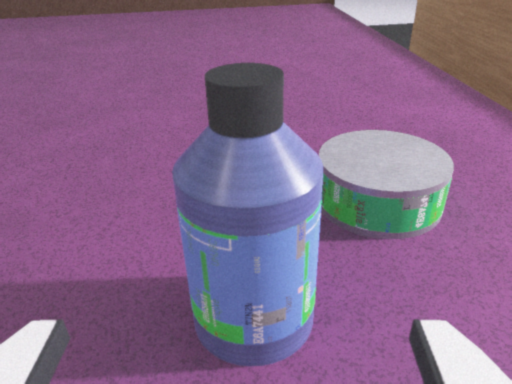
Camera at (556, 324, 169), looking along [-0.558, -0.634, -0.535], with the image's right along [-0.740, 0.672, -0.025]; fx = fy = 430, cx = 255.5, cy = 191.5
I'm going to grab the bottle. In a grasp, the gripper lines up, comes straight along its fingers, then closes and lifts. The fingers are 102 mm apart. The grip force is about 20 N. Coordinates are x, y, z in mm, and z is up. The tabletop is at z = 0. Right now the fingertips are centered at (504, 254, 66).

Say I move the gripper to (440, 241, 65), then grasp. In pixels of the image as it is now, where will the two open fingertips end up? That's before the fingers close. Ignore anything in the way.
(212, 222) and (467, 220)

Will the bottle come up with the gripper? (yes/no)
no
